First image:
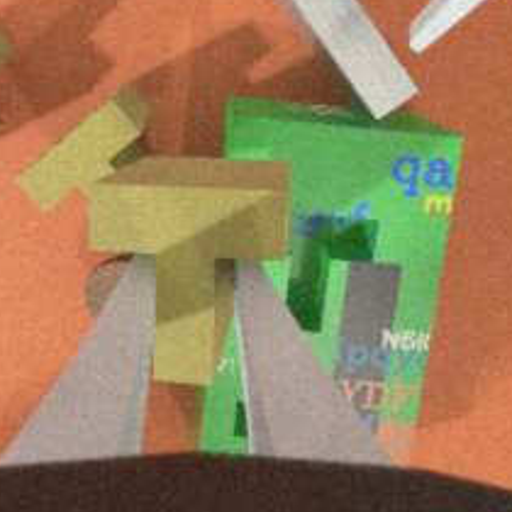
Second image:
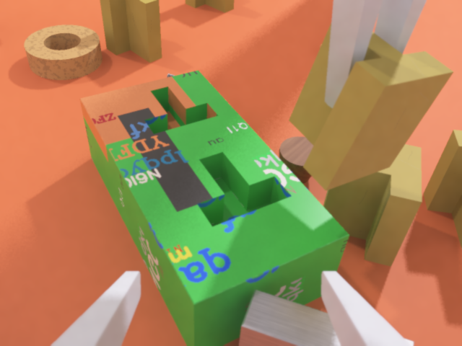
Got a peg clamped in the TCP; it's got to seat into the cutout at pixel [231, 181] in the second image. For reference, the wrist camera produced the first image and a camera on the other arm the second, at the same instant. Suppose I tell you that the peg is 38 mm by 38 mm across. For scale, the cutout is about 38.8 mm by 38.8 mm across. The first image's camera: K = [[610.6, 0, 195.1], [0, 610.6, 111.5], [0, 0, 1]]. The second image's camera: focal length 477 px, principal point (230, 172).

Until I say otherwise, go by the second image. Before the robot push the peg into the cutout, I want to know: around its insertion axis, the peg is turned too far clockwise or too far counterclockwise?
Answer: Too far counterclockwise
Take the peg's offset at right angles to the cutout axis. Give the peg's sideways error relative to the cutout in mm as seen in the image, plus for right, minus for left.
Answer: +37.8 mm
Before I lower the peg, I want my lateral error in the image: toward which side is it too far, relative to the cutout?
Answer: The right.
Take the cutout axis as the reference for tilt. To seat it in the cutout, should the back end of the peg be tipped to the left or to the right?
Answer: left
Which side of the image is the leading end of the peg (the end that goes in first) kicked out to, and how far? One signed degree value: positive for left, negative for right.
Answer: 12°
